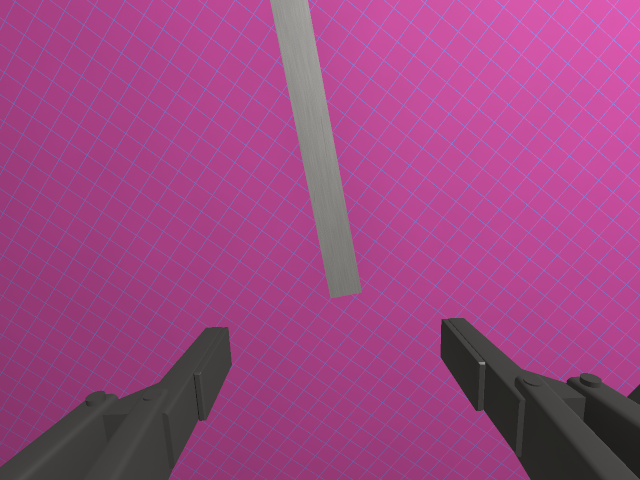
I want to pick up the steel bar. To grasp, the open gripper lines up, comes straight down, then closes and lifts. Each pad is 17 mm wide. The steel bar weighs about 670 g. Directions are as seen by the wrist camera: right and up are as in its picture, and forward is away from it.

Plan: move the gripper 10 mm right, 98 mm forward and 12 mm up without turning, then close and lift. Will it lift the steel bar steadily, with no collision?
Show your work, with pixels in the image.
Open fingertips: (281, 285) and (406, 280)
Their height above the table: 7 mm
Way in: clear.
The fingers overlap it by 17 mm from their tips.
Width at the pads: 21 mm
Once gripped, the pads press on it about 5° from head-on.
Weight: about 670 g
Center of mass: (319, 156), 85 mm horizontally from the middle of where it's gripped
That's more twist than the pads can resist.
Answer: No

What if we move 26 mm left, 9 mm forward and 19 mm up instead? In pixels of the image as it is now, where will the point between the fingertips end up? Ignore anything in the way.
(273, 290)

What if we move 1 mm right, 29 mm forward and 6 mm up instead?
(334, 312)
